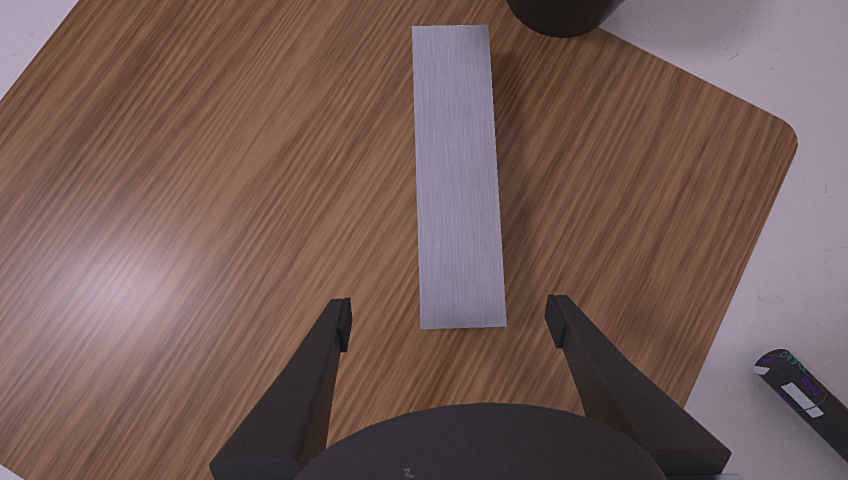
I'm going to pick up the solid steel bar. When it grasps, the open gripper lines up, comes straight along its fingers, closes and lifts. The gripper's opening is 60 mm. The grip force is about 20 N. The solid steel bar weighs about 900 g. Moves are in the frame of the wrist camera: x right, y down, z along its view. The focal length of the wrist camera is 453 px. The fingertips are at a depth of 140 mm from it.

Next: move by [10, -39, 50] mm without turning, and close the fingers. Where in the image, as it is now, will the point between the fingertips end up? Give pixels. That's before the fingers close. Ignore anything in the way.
[466, 197]

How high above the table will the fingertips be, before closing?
28 mm

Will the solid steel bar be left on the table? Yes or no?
Yes
